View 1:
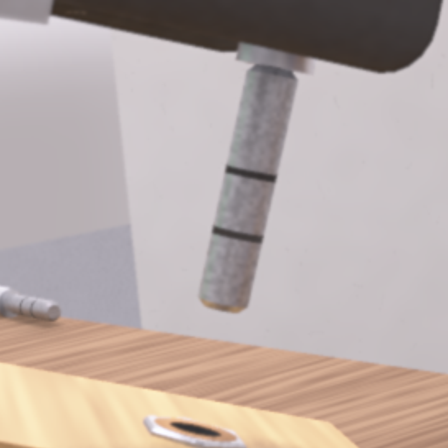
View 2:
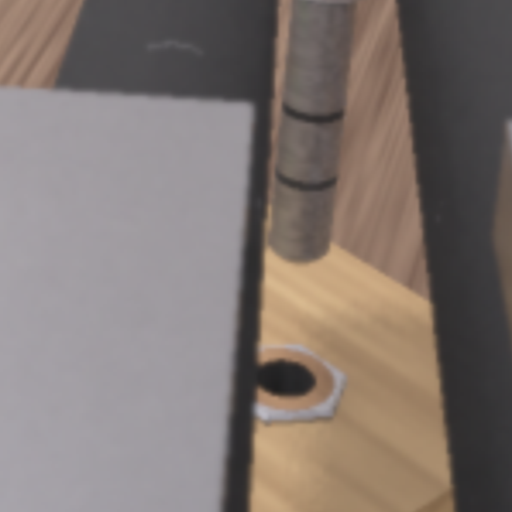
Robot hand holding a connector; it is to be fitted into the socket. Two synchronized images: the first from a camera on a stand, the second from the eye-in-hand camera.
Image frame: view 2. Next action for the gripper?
It's lined up and straight, so push it straight in.
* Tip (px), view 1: [221, 309]
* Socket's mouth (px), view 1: [195, 429]
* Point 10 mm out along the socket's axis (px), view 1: [212, 352]
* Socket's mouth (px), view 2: [284, 378]
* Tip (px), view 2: [297, 252]
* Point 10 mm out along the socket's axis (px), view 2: [293, 297]
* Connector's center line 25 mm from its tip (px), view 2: [321, 30]
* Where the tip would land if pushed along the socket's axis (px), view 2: [284, 379]
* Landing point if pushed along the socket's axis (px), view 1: [194, 429]
